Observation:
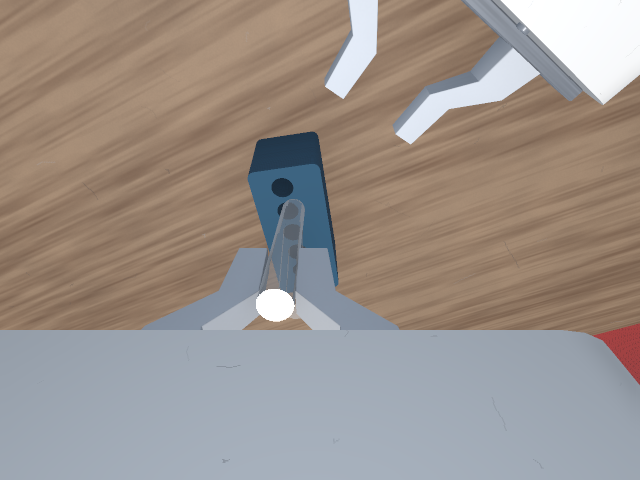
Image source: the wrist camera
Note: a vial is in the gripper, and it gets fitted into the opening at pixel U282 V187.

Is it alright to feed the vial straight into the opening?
No. Swing the vial's back end 3° right and 14° farther from the camera, pivoting on its tip. Shift the vial 6.3 mm left and 0.7 mm closer to the camera. Then push it straight in.
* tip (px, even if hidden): (293, 209)
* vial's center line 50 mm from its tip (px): (284, 255)
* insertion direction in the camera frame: [-0.02, -0.62, 0.78]
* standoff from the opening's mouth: 17.4 mm
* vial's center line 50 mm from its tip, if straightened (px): (289, 284)
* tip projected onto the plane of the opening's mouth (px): (294, 190)
